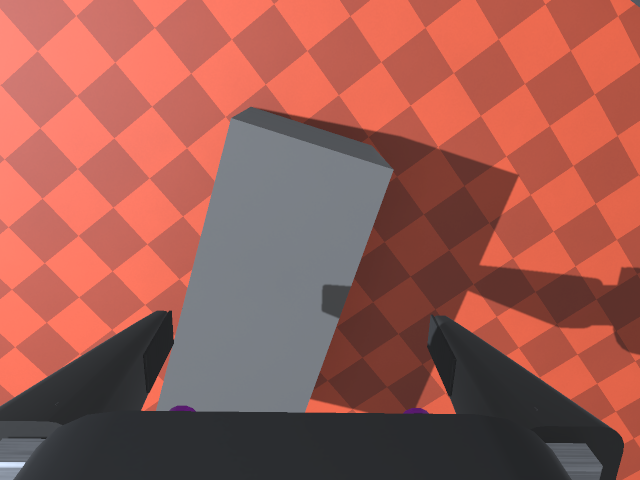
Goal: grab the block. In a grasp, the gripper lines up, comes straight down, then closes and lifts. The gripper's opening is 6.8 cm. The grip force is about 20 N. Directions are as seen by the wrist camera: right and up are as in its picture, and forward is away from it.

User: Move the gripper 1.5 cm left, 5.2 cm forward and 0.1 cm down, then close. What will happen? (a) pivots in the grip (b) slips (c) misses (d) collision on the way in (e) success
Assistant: e
